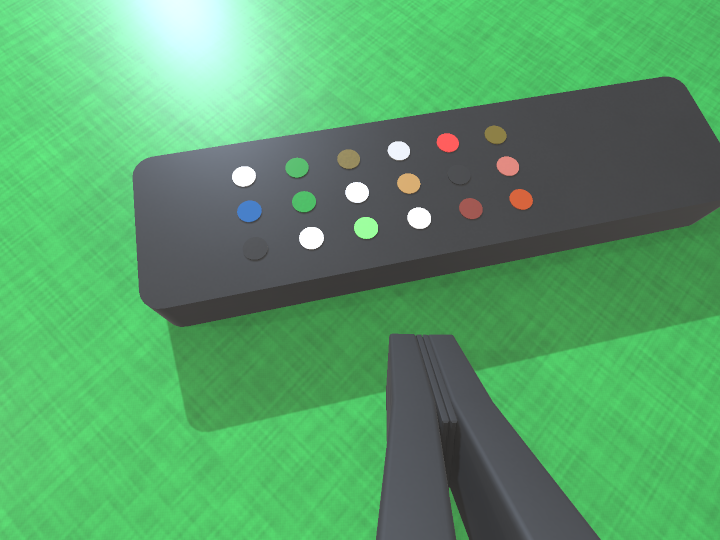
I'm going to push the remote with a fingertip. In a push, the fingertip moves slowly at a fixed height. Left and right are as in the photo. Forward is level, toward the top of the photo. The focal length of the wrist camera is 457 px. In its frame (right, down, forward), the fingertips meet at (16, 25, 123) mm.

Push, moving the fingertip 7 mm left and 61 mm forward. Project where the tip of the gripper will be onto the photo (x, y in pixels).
(389, 169)

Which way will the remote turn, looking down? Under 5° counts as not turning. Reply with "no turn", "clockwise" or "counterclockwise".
clockwise
